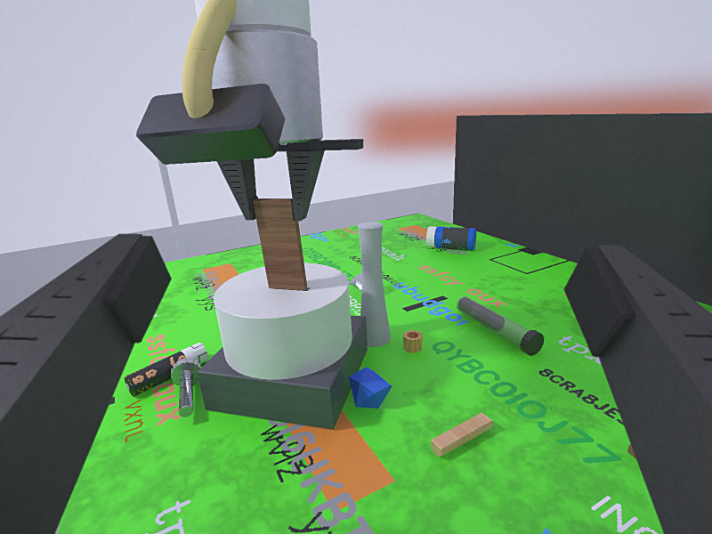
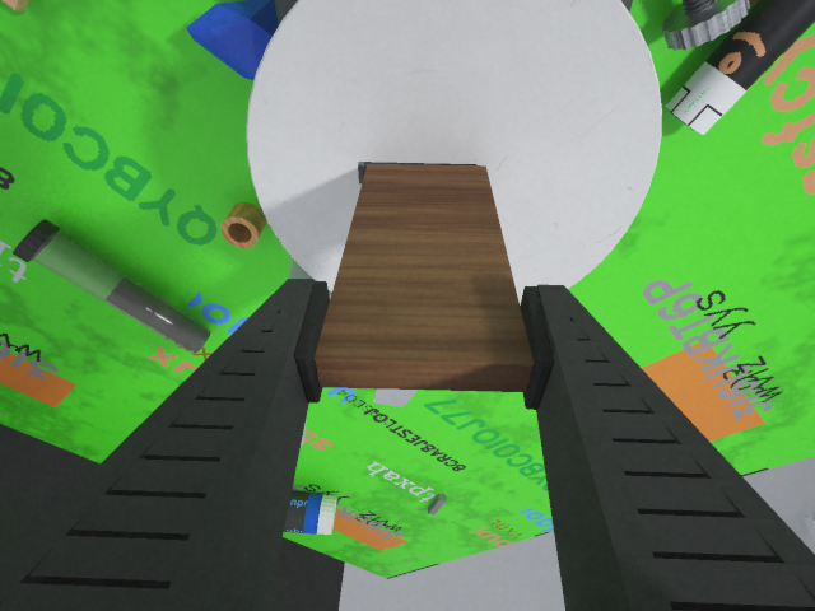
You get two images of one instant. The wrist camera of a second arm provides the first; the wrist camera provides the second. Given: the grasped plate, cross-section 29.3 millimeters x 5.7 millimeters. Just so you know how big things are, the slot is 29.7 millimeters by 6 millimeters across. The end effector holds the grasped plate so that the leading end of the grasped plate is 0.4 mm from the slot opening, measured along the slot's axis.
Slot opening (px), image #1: [290, 288]
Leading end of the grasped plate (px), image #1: [288, 287]
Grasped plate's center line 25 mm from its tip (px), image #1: [283, 257]
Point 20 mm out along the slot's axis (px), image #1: [288, 263]
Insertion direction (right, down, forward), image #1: [0.05, 0.93, 0.36]
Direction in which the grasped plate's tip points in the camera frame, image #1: [0.07, 0.91, 0.42]
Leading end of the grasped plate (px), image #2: [426, 175]
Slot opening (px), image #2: [416, 174]
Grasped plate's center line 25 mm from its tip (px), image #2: [425, 223]
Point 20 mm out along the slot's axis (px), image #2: [414, 215]
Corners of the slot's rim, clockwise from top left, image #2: [357, 161], [477, 164], [474, 186], [359, 183]
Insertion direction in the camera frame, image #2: [0.03, -0.68, 0.73]
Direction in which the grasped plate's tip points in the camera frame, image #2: [0.03, -0.63, 0.78]
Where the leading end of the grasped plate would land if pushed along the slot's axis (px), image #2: [426, 174]
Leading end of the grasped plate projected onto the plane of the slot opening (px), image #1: [288, 288]
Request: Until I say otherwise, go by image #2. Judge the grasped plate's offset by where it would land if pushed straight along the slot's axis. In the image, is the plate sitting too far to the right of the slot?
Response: Yes
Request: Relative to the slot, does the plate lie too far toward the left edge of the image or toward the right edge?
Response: It lies too far toward the right edge.
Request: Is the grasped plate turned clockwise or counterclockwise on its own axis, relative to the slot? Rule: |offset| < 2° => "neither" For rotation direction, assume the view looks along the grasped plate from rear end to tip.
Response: neither
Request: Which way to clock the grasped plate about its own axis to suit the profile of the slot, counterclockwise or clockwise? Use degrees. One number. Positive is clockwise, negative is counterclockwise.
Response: 0
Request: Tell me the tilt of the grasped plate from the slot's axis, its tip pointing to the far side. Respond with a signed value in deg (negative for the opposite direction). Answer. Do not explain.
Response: 4
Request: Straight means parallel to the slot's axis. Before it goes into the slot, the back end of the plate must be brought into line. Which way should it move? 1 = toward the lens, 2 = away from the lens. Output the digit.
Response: 2
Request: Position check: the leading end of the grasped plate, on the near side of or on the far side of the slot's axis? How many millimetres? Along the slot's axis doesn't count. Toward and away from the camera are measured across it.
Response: 0.0 mm
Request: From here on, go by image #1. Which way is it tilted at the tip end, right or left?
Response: right
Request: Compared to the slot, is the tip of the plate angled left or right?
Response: Right.
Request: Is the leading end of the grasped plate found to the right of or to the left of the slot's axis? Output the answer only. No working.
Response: Left
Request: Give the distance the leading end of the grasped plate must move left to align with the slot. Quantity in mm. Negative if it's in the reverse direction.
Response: -2.1
